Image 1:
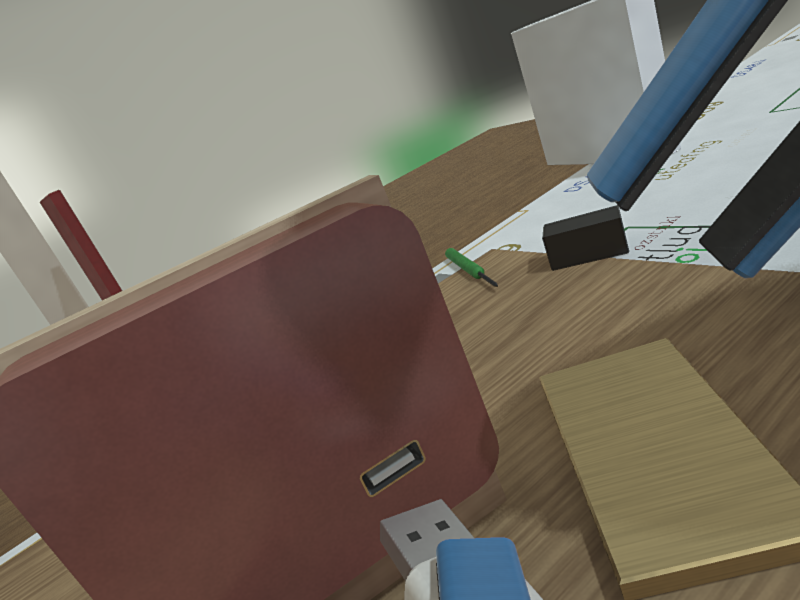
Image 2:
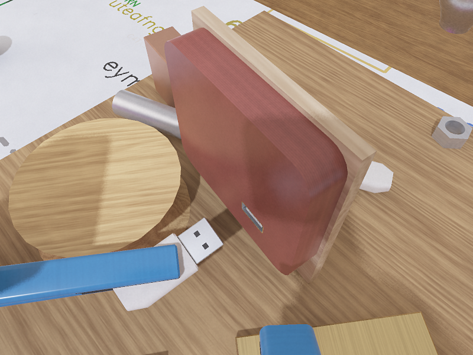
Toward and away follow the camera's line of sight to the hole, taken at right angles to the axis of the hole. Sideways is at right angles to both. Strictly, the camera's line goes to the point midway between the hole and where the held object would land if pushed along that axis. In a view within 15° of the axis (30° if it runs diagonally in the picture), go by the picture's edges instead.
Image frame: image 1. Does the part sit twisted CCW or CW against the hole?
It sits twisted 21° CW.
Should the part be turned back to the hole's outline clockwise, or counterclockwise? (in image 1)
counterclockwise
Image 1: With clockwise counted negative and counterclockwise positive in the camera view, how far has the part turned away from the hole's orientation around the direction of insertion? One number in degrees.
-21°
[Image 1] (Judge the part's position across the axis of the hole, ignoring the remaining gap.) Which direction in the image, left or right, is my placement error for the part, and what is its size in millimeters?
Left, 3.4 mm
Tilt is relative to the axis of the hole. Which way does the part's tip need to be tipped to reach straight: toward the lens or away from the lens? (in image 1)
Away from the lens, by 9°.
